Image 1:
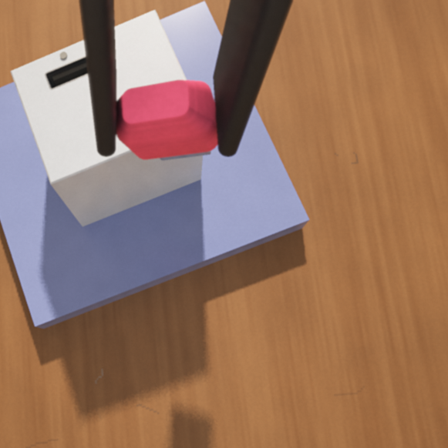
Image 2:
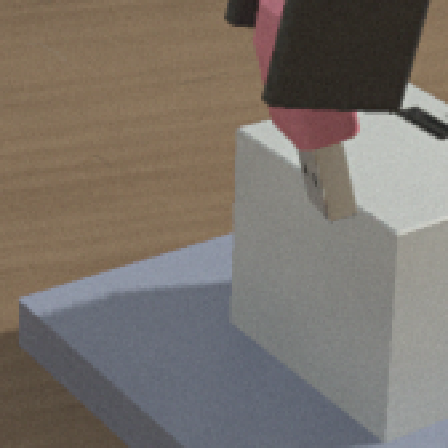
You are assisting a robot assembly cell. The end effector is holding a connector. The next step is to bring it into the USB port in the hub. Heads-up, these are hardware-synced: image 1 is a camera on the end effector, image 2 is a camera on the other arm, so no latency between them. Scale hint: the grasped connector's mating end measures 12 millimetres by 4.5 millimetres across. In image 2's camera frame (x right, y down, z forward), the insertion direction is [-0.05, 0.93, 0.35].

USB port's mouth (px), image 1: (70, 72)
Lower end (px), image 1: (185, 148)
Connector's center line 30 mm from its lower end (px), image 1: (156, 104)
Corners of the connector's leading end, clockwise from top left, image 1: (160, 142), (210, 135), (211, 154), (161, 161)
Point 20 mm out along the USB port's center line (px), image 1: (46, 13)
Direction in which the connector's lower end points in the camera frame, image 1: [0.29, -0.05, 0.96]
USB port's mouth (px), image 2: (428, 123)
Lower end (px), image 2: (333, 206)
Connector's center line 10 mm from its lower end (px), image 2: (318, 142)
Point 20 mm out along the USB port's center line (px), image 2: (435, 7)
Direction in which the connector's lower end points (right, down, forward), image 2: [0.20, 0.95, 0.25]
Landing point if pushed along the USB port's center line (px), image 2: (332, 222)
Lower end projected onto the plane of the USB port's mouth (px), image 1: (185, 153)

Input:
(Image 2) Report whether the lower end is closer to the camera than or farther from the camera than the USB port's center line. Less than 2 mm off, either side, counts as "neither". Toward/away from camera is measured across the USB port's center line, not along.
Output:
Closer

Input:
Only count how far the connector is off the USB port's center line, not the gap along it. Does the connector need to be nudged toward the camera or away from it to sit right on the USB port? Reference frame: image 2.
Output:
Away from it

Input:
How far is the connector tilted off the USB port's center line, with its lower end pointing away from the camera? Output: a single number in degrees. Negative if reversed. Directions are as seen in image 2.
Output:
-5

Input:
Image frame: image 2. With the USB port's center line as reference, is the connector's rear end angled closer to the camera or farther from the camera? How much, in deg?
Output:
Farther, 5 degrees

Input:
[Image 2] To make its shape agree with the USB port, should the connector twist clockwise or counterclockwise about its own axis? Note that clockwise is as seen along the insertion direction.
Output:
Counterclockwise

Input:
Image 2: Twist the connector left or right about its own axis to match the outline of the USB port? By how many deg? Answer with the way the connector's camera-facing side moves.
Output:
Right, 20 degrees

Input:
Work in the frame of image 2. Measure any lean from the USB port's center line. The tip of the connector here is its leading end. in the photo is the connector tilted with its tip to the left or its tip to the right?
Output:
right

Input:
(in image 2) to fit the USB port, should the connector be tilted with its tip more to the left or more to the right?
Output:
left

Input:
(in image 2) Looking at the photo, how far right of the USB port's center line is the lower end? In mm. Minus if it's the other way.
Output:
-13.7

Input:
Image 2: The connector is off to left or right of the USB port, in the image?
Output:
Left

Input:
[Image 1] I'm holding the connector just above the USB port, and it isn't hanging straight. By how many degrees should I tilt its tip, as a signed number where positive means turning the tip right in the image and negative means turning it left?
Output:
-12°

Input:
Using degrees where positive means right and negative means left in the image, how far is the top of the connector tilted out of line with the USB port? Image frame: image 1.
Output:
-12°
